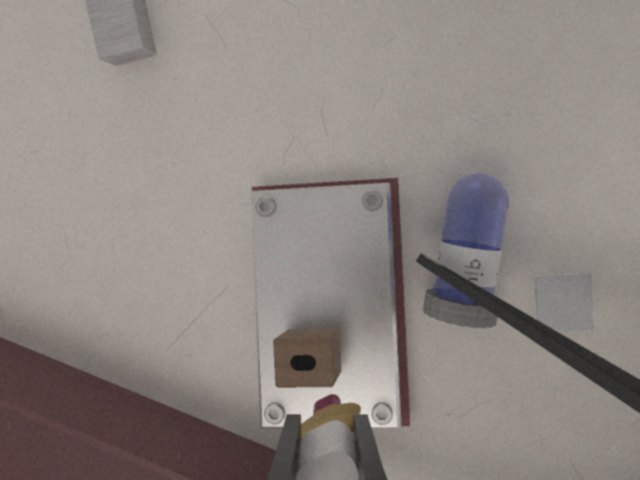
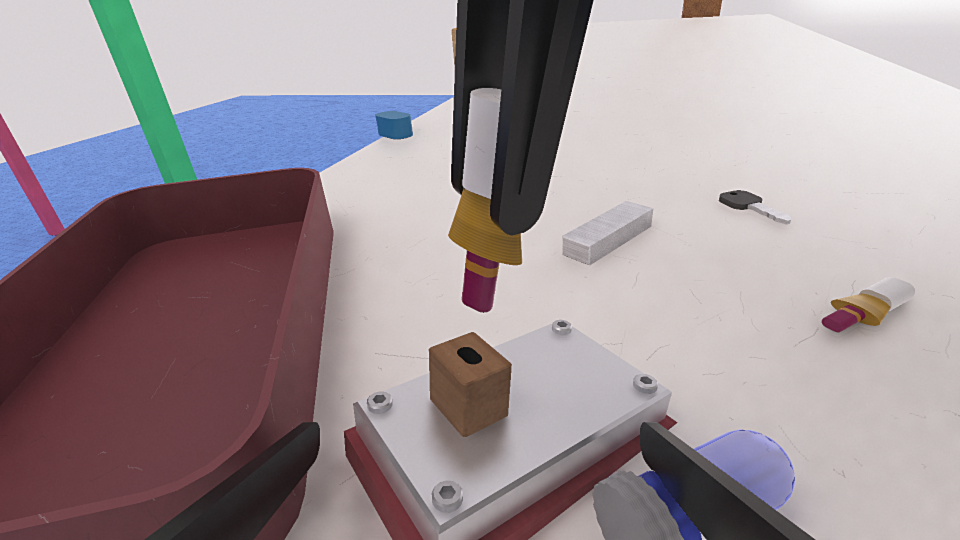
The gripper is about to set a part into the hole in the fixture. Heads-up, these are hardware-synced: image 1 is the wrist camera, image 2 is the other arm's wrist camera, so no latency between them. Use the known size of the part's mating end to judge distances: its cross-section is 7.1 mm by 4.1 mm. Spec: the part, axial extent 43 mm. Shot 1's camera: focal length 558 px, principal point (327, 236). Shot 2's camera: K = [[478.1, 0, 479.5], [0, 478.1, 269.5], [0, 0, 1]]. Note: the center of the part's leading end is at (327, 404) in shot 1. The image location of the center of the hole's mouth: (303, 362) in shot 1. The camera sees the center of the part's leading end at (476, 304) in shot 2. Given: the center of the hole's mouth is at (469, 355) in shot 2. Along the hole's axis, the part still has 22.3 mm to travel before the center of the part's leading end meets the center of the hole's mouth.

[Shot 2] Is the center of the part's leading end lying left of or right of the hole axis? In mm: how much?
right, 1.4 mm
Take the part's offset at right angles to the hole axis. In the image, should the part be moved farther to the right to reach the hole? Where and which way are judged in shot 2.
No
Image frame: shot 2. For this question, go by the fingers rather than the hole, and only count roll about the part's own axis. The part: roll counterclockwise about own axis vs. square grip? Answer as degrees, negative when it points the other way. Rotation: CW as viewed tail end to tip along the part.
26
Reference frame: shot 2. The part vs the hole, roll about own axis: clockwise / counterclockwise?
counterclockwise
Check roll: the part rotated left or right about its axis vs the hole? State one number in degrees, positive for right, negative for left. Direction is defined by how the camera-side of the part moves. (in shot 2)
23
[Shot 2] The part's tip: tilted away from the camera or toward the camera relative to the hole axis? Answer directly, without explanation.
away
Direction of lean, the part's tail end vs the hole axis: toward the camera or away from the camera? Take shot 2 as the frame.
toward
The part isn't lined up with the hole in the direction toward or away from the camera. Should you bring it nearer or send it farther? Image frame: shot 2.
Farther
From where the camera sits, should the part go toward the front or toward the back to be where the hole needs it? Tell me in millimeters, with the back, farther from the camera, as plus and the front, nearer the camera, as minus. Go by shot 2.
+11.7 mm
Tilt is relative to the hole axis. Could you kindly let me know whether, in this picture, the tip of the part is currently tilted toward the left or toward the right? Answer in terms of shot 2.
The tip is tilted toward the left.
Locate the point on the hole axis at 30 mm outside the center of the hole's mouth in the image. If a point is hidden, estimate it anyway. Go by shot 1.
(278, 390)
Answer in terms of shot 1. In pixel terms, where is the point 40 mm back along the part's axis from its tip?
(327, 471)
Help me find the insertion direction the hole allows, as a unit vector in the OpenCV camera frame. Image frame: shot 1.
[0.15, 0.01, 0.99]
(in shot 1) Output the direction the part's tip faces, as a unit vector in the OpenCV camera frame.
[0.00, 0.00, 1.00]
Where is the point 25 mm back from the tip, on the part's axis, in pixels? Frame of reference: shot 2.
(490, 197)
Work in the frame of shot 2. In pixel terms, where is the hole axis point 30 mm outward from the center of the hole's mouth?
(471, 248)
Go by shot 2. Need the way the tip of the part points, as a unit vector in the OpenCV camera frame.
[-0.11, 0.82, 0.56]
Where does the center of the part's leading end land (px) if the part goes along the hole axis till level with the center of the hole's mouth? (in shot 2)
(474, 386)
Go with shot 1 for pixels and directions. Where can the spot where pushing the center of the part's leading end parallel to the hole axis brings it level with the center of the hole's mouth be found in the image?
(339, 381)
